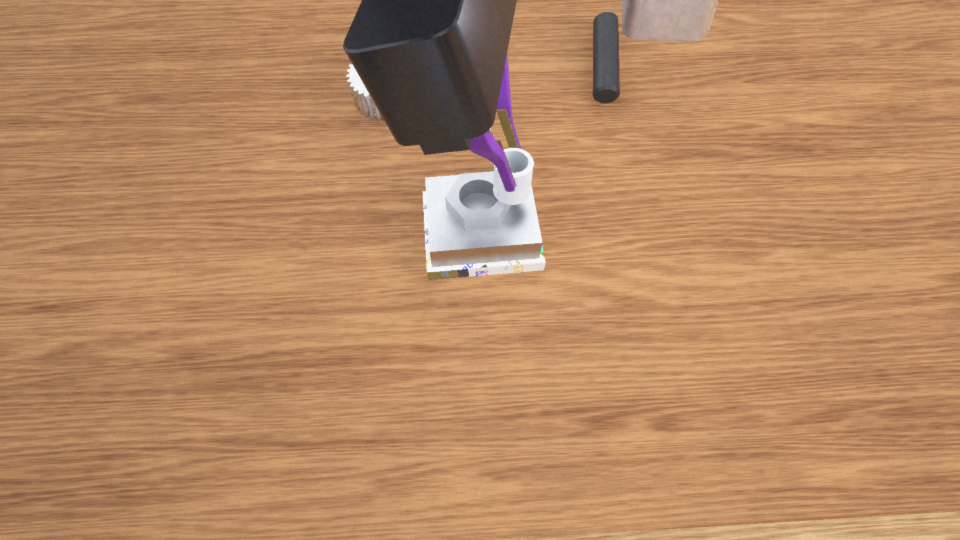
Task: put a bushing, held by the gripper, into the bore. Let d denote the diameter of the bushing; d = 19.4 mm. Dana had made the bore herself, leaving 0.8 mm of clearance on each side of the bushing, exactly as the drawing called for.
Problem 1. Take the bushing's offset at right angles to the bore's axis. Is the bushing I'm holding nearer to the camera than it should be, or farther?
It's farther than it should be.

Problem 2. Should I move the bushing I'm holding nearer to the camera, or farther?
I should move it nearer.

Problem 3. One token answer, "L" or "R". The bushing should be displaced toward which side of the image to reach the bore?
L

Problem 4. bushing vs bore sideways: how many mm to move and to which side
17.1 mm, left
